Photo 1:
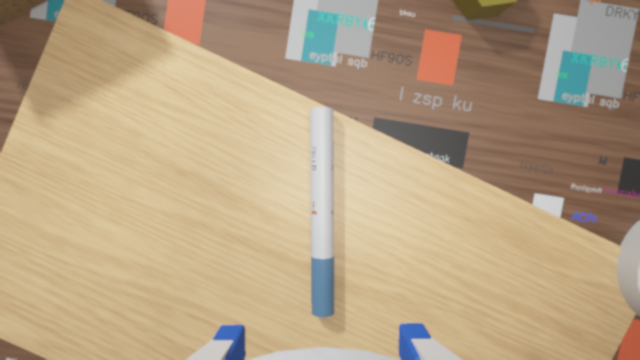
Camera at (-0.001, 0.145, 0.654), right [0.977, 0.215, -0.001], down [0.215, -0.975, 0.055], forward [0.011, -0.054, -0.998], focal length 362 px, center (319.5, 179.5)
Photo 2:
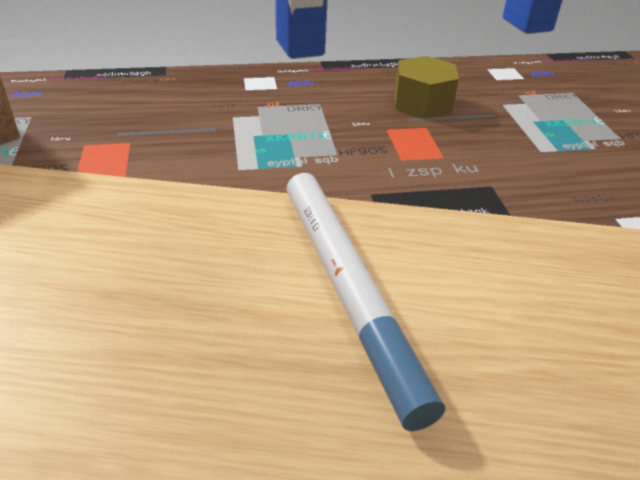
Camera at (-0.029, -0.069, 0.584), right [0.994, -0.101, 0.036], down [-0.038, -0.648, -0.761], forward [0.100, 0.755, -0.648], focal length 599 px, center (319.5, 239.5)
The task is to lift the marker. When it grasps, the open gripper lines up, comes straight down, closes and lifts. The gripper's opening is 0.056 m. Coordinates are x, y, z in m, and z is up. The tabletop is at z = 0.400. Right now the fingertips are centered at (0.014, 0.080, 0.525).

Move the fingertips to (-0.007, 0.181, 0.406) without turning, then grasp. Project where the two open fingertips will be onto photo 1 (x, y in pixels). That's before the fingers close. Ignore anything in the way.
(282, 106) and (364, 105)

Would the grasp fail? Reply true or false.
false
